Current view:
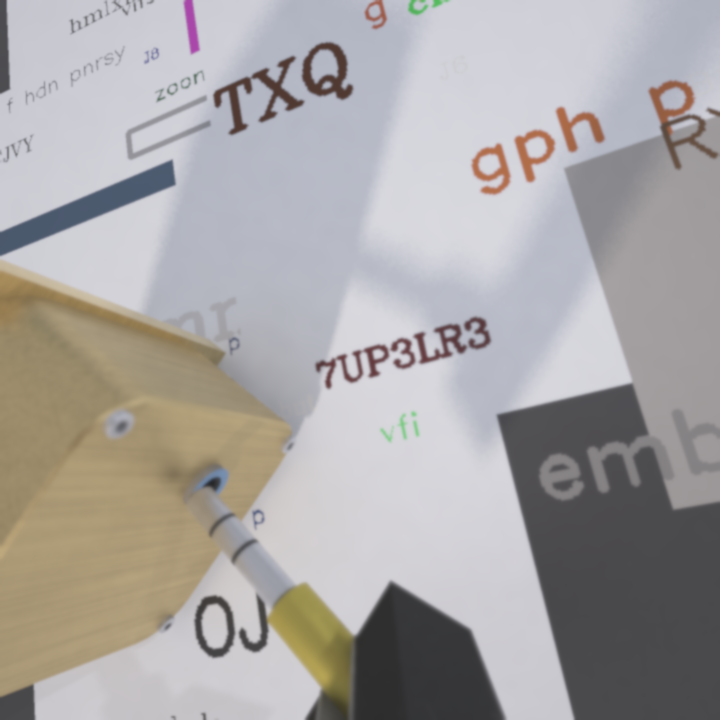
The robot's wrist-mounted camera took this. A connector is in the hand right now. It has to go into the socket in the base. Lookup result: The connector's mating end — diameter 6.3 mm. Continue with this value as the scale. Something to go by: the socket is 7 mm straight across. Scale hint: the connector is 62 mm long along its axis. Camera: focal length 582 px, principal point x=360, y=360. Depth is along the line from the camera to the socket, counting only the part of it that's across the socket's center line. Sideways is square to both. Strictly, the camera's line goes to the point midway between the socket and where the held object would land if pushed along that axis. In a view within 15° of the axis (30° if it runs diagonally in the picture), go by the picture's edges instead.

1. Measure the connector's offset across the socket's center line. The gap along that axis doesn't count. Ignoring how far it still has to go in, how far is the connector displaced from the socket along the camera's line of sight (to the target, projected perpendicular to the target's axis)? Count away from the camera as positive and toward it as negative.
-5.7 mm
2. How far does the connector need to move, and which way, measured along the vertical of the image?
2.5 mm toward the top
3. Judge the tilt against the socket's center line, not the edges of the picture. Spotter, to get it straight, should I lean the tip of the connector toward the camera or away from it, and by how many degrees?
Toward the camera, 3°
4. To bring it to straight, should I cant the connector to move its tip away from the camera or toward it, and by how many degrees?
Tip toward the camera, 3°
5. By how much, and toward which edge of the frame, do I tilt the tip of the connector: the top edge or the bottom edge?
5° toward the bottom edge
